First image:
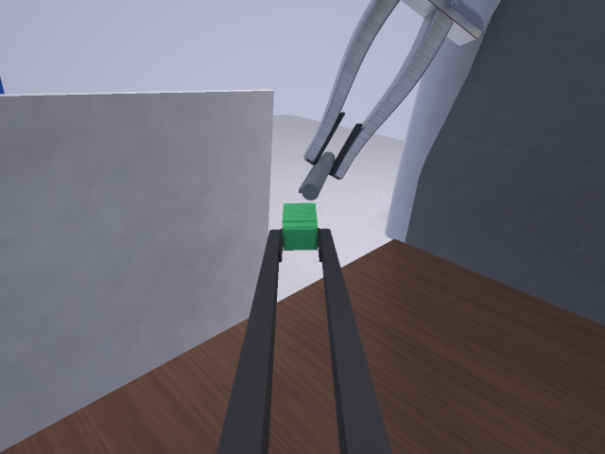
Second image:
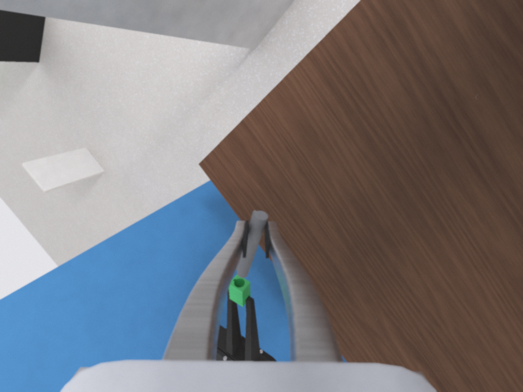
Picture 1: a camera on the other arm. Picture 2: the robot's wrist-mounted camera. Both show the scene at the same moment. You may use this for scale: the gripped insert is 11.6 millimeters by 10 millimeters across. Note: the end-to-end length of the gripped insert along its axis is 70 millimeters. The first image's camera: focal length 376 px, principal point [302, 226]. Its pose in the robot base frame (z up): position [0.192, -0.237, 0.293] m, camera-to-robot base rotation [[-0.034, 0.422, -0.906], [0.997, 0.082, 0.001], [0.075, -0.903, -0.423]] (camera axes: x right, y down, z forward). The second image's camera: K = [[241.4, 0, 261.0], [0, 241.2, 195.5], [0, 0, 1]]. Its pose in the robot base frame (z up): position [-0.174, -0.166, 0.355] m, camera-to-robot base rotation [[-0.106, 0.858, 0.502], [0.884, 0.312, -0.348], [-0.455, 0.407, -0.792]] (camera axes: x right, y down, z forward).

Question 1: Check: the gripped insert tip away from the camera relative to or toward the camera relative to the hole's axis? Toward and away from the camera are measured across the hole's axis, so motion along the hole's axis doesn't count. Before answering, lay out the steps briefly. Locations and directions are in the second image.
The second image: tip at [242, 272], hole at [239, 282]
The first image: tip at [310, 192], hole at [299, 214]
Let g be the gap along the axis, d the offset away from the second image's camera, and s the offset to the right in the second image
s ≈ 3.1 mm
In the second image it looks 8.0 mm out along the axis: 0.61 g + 0.79 d - 0.01 s = 8.0
In the first image it looks 12.3 mm out along the axis: 0.47 g - 0.69 d - 0.55 s = 12.3
Solving: g = 21.0 mm, d = -6.0 mm
Answer: Toward
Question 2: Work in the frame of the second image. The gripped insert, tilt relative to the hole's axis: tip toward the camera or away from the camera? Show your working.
Tip at [242, 272]
50 mm back along its center line: [255, 234]
If it were straight, that would be at [240, 229]
The difference has a component of 3.8 px toward the camera
At about 0.87 px/mm, that's 3.8 / 0.87 = 4.4 mm
Its tail end leans asin(4.4 / 50) = 5° that way, so its tip points away from the camera
Answer: Away
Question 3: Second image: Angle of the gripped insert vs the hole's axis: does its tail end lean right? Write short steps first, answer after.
Tip at [242, 272]
50 mm back along its center line: [255, 234]
If it were straight, that would be at [240, 229]
The difference has a component of 13.9 px right
At about 1.3 px/mm, that's 13.9 / 1.3 = 10.7 mm
Its tail end leans asin(10.7 / 50) = 12° that way, so its tip points left
Answer: Yes
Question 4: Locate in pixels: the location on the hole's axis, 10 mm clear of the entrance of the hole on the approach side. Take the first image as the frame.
[299, 205]
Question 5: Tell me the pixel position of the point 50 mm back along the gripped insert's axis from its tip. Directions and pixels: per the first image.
[324, 166]
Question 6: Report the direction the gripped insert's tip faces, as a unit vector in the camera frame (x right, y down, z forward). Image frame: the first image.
[-0.21, 0.43, -0.88]
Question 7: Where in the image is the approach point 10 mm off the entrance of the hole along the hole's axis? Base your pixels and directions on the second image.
[239, 275]
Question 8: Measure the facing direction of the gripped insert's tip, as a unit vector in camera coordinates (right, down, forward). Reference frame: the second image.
[-0.24, 0.78, 0.58]
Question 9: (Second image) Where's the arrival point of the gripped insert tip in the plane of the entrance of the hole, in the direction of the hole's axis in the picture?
[243, 287]
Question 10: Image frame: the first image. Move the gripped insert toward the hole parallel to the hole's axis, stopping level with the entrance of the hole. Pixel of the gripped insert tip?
[311, 209]
